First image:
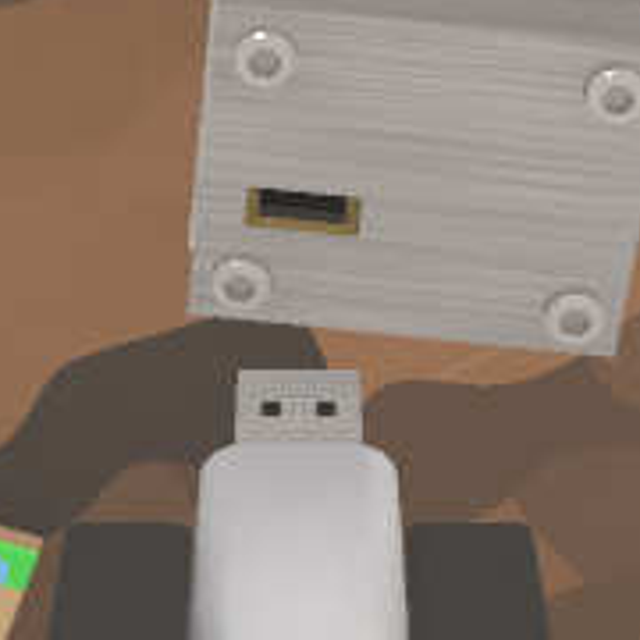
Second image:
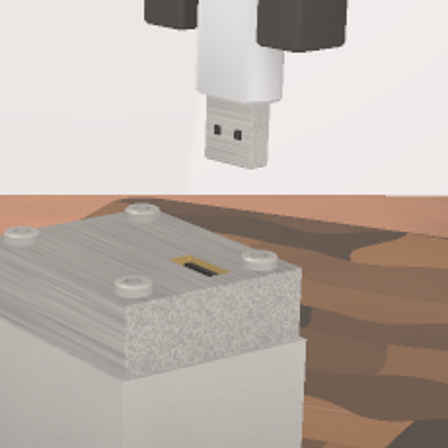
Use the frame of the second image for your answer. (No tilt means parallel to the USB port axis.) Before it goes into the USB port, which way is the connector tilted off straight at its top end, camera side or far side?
Far side
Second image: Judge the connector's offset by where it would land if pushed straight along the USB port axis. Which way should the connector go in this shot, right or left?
It should go left.
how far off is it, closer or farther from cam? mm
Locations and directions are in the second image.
farther, 6 mm
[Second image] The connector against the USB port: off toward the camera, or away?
away
